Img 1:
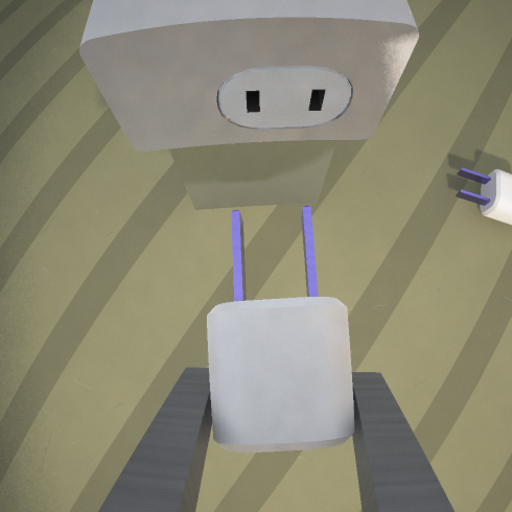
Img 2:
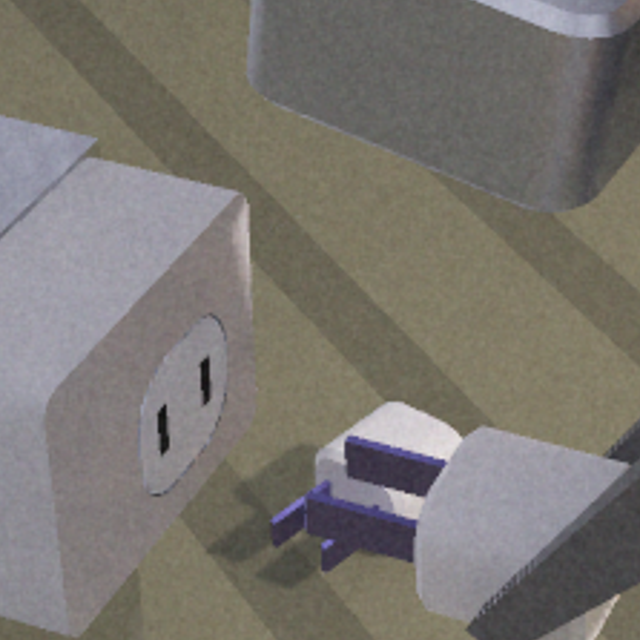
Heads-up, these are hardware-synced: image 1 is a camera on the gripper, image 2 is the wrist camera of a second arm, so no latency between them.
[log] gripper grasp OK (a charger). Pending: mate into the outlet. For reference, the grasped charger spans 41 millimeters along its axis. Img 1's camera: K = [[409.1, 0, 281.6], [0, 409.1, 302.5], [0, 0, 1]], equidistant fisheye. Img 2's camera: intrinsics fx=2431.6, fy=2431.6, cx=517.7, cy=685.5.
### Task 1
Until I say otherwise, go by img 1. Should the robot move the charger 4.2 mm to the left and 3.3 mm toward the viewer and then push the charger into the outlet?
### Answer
No. That move goes the wrong way. Turn the charger 3 degrees clockwise, as seen from its rear end. Shift the charger 4.2 mm to the right and 3.3 mm toward the viewer. Then push it straight in.

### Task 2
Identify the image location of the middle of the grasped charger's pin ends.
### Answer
(271, 212)

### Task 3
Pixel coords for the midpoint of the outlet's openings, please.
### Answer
(285, 100)

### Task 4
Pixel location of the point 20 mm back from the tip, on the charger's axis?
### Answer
(277, 320)

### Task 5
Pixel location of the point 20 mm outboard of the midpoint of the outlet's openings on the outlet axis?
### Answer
(293, 189)

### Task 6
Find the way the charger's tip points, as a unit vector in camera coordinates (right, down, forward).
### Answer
[-0.06, -0.99, 0.14]

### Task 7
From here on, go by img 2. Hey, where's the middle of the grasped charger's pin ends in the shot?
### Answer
(326, 483)

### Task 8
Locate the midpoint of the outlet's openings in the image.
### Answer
(184, 405)

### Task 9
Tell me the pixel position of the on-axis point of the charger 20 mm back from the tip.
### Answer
(463, 520)

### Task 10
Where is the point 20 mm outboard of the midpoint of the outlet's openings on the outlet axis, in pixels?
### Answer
(317, 440)

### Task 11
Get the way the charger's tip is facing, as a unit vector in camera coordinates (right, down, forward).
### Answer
[-0.93, -0.27, 0.25]

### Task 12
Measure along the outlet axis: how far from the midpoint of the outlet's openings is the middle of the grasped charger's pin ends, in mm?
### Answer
23.0 mm

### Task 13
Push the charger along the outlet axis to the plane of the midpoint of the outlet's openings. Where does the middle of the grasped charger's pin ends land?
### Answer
(173, 442)

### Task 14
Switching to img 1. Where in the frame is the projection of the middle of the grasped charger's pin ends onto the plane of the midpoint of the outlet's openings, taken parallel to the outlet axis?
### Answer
(265, 111)

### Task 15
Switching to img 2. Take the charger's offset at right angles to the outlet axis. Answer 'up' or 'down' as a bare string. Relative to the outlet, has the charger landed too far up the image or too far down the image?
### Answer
down

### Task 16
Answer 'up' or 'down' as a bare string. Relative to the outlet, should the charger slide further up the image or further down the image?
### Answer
up
